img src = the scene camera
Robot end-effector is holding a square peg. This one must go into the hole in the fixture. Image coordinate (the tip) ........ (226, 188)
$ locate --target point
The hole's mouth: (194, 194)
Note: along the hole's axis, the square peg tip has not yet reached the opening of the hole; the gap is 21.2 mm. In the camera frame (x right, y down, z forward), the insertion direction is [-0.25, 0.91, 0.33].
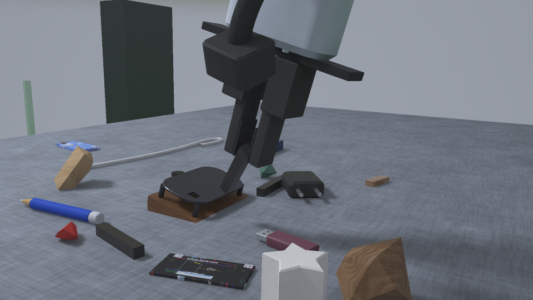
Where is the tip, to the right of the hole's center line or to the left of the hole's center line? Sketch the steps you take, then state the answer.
Tip at (226, 188), hole at (194, 194)
Gap along the axis ≈ 21.2 mm
Pushed straight in, it lands at (221, 209)
Its miss has a component of 29.6 px to the right
Scale that way ≈ 1.12 px/mm
Offset = 29.6 / 1.12 = 26.4 mm
Answer: Right
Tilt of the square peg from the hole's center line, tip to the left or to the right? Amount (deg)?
Left, 7°
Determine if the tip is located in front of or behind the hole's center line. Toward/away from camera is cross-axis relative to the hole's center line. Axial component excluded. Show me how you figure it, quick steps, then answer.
Tip at (226, 188), hole at (194, 194)
Gap along the axis ≈ 21.2 mm
Pushed straight in, it lands at (221, 209)
Its miss has a component of 8.8 px toward the viewer
Scale that way ≈ 0.53 px/mm
Offset = 8.8 / 0.53 = 16.6 mm
Answer: In front
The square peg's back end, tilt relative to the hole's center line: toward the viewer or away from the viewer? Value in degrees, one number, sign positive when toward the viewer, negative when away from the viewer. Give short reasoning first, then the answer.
If it were straight, the square peg would be seen about 65° from end-on
It's seen about 35° from end-on
Its back end leans 65 - 35 = 30° toward the viewer, so its tip points away from the viewer
Answer: 30
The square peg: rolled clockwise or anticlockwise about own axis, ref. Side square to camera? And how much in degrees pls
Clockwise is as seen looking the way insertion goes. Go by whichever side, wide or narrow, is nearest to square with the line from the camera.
Unclear from this view: somewhere between 54° clockwise and 8° clockwise. I'd look again from closer, or from another side.
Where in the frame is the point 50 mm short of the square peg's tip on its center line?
(244, 155)
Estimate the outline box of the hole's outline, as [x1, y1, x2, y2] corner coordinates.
[187, 191, 201, 198]
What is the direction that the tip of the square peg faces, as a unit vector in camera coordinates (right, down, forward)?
[-0.33, 0.58, 0.74]
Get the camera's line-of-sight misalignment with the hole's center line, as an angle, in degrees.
63°
